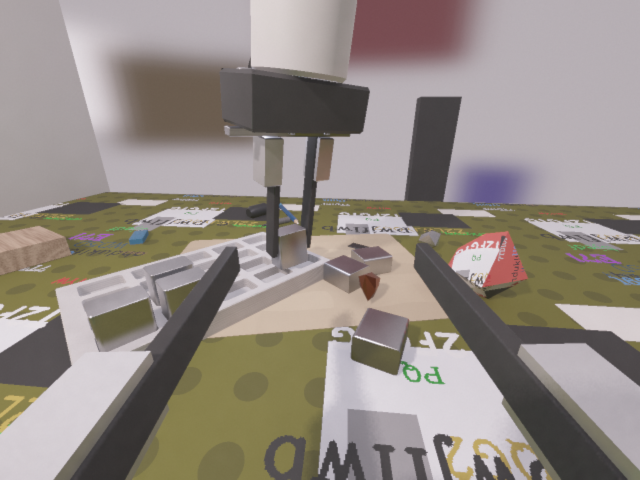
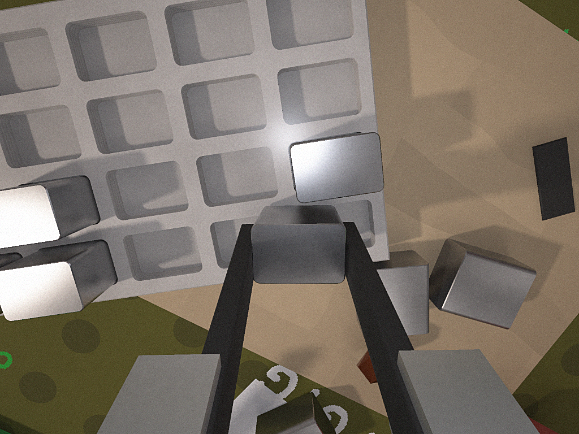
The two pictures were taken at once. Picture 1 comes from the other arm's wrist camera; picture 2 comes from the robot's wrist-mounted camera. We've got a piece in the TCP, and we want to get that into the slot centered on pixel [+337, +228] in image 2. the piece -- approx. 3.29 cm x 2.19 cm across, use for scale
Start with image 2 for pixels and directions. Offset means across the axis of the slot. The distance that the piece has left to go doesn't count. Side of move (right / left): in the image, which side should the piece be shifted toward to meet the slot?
Right

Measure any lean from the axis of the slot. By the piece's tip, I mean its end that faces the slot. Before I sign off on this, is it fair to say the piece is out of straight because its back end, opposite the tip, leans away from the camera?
No

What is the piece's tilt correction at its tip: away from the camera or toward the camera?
The tip needs 1.6° toward the camera.

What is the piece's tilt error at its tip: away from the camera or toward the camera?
The tip is off by 1.6° away from the camera.

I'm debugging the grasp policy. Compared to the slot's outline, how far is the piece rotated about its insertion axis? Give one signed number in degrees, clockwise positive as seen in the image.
7.7°

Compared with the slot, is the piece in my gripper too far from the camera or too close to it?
It's too close to the camera.

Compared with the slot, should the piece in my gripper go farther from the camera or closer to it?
It should go farther from the camera.

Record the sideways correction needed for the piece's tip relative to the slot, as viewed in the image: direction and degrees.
Left, 1.9°

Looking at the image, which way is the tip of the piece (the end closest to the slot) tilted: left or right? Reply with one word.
right

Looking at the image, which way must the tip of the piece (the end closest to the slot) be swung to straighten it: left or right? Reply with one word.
left
